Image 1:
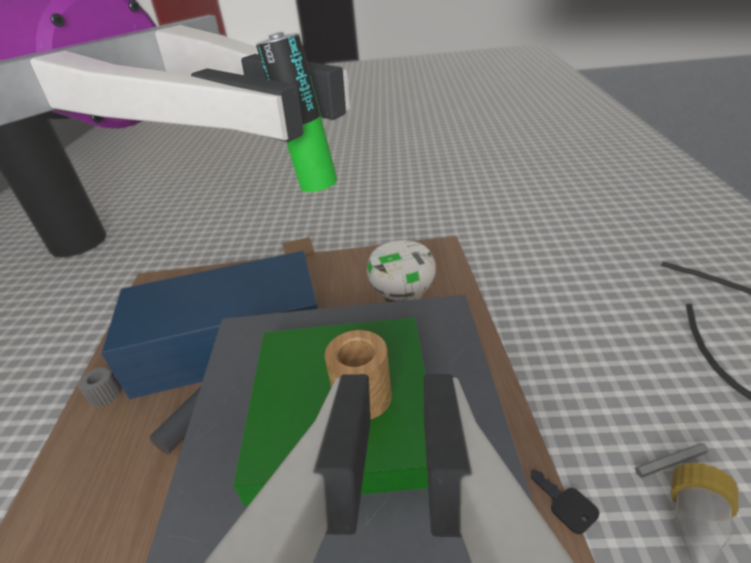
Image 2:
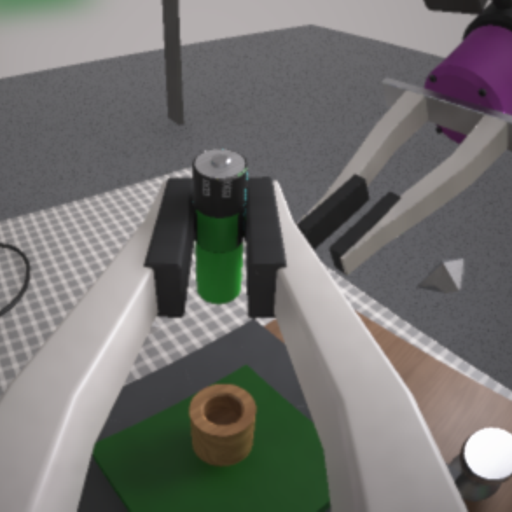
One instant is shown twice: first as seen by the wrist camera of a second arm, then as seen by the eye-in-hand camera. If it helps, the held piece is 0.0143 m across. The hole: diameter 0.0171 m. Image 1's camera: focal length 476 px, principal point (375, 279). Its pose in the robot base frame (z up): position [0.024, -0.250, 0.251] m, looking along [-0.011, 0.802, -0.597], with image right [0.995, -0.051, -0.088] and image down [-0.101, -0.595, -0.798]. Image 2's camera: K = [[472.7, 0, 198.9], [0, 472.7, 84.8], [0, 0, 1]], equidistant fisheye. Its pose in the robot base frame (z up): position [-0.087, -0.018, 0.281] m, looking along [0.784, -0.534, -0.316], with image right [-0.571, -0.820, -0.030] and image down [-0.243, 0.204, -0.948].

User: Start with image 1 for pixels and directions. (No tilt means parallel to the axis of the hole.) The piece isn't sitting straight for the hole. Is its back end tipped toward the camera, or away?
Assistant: Away
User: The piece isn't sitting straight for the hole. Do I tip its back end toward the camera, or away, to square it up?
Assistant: Toward
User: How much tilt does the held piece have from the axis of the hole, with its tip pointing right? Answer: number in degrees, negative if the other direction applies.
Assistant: 6
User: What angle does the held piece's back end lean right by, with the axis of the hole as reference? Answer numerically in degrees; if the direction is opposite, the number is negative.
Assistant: -6
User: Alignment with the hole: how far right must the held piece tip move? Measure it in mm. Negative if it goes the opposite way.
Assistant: 3.6
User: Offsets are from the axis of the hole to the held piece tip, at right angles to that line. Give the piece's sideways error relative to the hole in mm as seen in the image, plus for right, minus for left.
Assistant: -3.6 mm
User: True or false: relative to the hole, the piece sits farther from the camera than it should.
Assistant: True
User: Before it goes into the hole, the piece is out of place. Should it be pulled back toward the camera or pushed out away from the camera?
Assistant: Pulled back
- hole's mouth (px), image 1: (355, 351)
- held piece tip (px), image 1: (319, 184)
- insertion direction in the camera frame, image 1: [0.09, 0.80, 0.60]
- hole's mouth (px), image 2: (222, 409)
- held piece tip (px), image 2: (218, 288)
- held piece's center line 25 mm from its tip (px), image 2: (219, 233)
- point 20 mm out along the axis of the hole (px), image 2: (222, 384)
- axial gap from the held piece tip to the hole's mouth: 83.6 mm
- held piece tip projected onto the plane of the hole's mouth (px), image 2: (219, 420)
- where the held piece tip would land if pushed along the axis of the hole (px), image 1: (346, 345)
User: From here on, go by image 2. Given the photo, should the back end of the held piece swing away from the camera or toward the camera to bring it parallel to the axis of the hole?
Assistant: away
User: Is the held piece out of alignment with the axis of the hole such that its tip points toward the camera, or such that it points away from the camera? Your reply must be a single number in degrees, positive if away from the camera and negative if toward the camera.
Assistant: 7
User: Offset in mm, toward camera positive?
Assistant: 6.2 mm
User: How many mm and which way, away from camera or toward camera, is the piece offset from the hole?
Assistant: 6.2 mm toward the camera.
